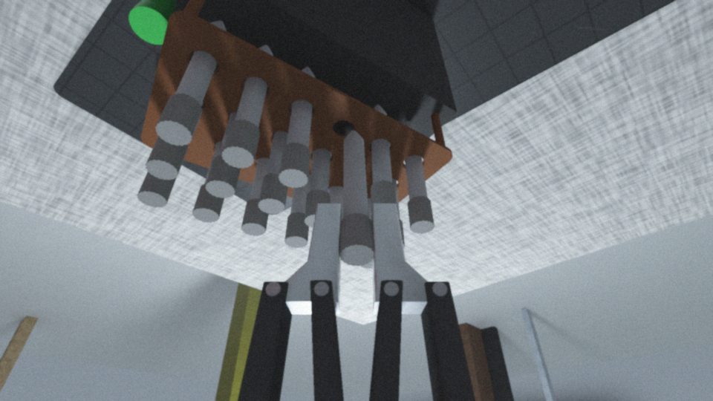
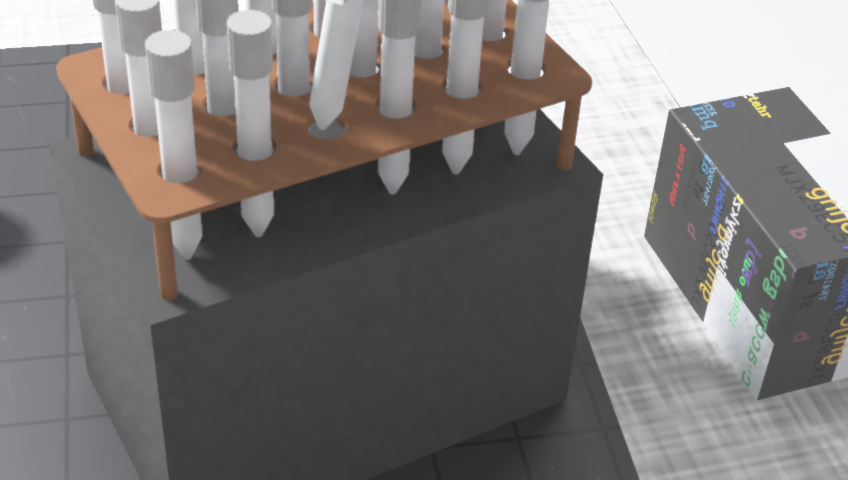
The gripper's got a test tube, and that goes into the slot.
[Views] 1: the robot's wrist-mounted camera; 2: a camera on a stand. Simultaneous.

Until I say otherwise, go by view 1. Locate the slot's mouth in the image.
[343, 129]
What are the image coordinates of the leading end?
[353, 132]
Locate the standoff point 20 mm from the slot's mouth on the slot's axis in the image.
[342, 159]
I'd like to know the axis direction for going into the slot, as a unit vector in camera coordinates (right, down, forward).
[-0.01, -0.80, 0.60]
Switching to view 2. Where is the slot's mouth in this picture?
[326, 125]
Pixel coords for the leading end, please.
[322, 127]
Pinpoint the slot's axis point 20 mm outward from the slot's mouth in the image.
[326, 69]
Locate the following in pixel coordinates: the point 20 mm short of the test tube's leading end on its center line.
[331, 75]
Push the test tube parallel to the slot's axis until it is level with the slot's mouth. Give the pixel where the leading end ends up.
[322, 136]
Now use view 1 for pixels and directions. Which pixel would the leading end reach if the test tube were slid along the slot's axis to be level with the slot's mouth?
[353, 127]
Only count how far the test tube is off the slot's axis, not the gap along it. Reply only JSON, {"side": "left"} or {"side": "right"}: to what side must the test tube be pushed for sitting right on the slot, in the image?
{"side": "left"}
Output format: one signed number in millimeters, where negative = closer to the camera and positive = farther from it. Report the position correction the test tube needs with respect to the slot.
1.8
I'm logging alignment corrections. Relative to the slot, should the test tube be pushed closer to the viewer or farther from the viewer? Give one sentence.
It should be pushed farther from the viewer.
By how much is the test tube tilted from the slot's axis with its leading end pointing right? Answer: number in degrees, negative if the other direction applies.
-1
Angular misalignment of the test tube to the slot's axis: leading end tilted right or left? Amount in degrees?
1 degree left
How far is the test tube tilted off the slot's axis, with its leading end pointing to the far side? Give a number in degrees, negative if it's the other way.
10
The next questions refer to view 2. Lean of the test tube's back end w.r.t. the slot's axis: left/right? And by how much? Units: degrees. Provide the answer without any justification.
8 degrees right
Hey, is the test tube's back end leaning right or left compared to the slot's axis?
right
